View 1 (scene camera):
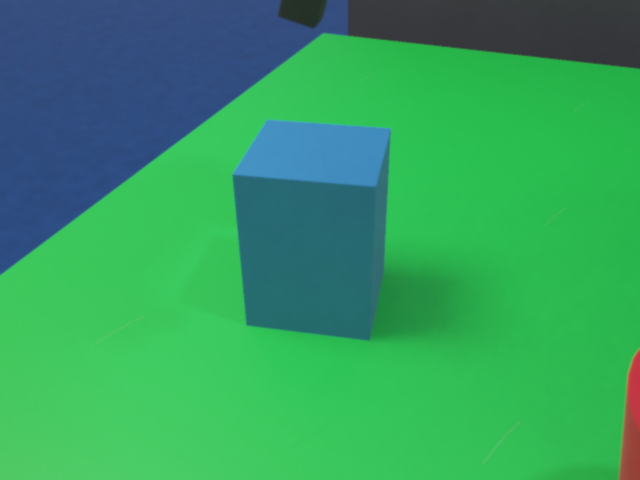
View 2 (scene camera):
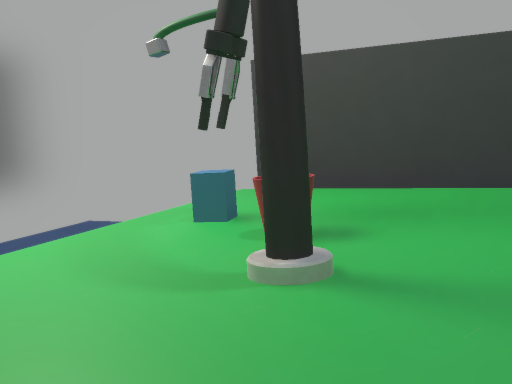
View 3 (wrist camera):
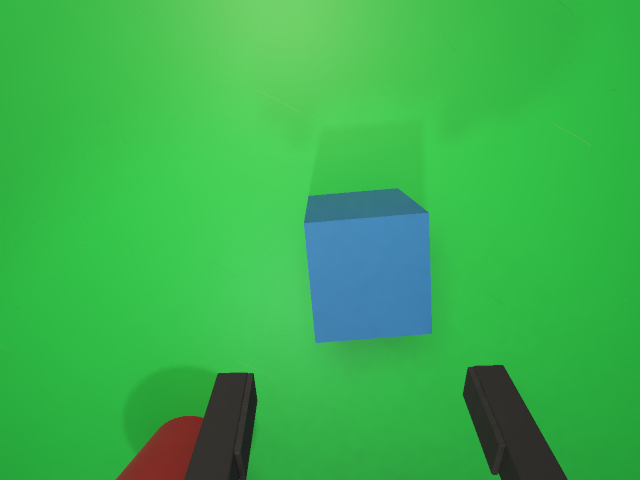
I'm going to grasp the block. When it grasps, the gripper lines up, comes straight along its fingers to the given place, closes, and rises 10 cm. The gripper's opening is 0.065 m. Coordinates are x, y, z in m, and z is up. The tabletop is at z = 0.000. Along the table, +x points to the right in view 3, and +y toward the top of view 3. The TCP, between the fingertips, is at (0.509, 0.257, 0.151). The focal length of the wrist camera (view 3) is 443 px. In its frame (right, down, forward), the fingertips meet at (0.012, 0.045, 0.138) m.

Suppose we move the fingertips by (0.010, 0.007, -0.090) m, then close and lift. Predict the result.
It's held firmly, and lifts cleanly.

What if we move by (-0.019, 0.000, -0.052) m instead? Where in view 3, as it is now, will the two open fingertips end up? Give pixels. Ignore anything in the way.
(228, 317) and (381, 312)

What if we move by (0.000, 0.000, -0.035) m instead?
(268, 335) and (436, 330)
